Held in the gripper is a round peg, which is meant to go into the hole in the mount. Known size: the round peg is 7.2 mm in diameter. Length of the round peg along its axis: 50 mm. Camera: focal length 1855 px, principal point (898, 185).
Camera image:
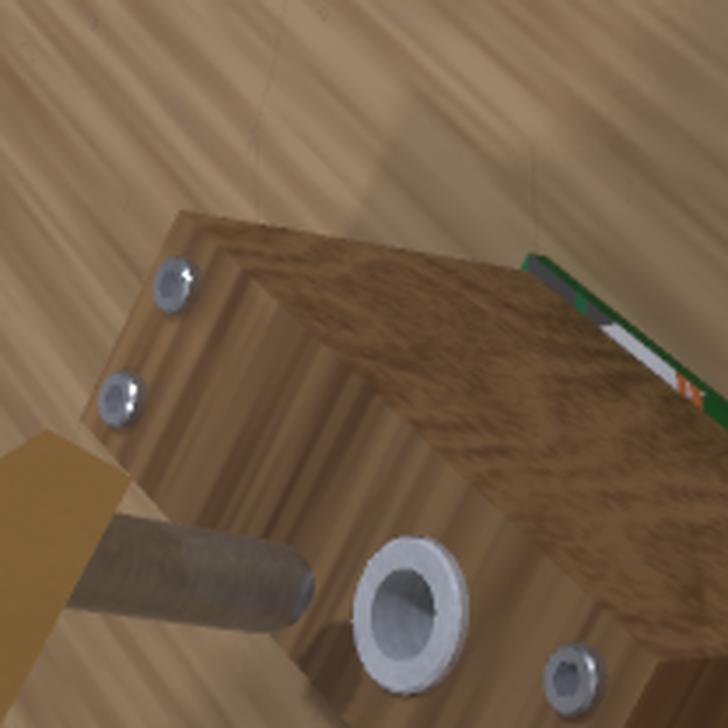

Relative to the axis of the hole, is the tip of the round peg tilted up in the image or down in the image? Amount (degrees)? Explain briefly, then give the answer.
Tip at (302, 593)
10 mm back along its center line: (199, 577)
If it were straight, that would be at (197, 595)
The difference has a component of 18.9 px up in the image
At about 13.4 px/mm, that's 18.9 / 13.4 = 1.4 mm
Its tail end leans asin(1.4 / 10) = 8° that way, so its tip points down in the image
So: down, 8°
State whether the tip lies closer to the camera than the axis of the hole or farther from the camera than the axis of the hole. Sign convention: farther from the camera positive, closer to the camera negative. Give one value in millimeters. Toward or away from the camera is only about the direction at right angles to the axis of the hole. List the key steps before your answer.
Tip at (302, 593), hole at (402, 614)
Gap along the axis ≈ 7.0 mm
Pushed straight in, it lands at (369, 591)
Its miss has a component of 33.7 px farther from the camera
Scale that way ≈ 8.41 px/mm
Offset = 33.7 / 8.41 = 4.0 mm
So: 4.0
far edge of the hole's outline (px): (370, 615)
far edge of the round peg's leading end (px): (288, 593)
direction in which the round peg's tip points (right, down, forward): [0.54, 0.30, 0.79]
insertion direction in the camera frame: [0.54, 0.16, 0.83]
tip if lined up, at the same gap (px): (335, 617)
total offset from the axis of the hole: 4.5 mm
